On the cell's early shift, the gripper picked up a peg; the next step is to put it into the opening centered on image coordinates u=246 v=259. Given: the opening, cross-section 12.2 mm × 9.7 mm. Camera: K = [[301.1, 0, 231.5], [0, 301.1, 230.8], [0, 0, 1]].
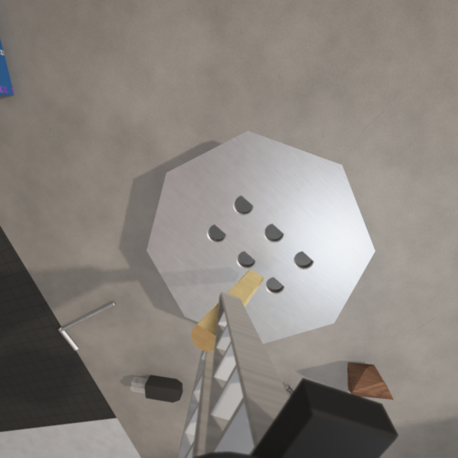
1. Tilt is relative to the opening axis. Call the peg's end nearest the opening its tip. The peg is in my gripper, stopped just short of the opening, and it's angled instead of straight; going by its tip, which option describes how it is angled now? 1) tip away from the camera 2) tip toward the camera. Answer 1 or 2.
1

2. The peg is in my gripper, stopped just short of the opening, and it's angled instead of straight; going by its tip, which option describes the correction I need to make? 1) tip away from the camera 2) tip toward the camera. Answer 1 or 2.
2

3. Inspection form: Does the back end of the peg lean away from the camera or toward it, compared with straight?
The back end leans 7° toward the camera.

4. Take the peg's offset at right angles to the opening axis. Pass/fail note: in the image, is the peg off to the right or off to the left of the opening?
Off to the right

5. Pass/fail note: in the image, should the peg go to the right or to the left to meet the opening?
To the left

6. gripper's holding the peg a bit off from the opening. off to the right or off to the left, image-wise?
to the right

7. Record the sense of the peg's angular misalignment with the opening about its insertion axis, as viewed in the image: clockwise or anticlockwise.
anticlockwise

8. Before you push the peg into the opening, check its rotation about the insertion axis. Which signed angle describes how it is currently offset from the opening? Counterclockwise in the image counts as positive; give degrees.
+19°

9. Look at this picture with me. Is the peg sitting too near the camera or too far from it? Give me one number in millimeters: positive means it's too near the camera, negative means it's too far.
-5.0 mm

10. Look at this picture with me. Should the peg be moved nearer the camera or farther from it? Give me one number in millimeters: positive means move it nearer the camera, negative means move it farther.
+5.0 mm

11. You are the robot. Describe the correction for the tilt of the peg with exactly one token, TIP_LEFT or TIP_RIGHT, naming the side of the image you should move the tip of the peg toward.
TIP_LEFT
